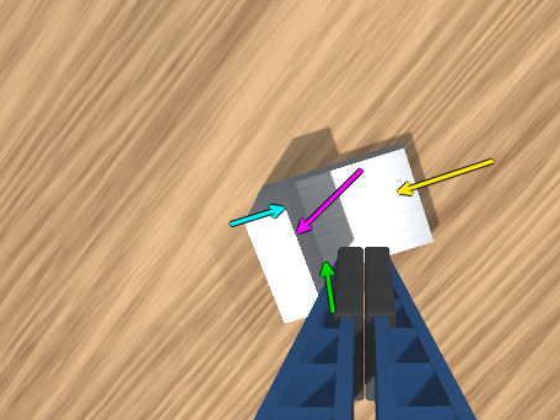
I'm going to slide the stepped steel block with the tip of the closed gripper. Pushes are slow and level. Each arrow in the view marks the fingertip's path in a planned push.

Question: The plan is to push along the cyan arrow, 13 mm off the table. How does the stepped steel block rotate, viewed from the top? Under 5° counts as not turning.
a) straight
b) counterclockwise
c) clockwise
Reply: c
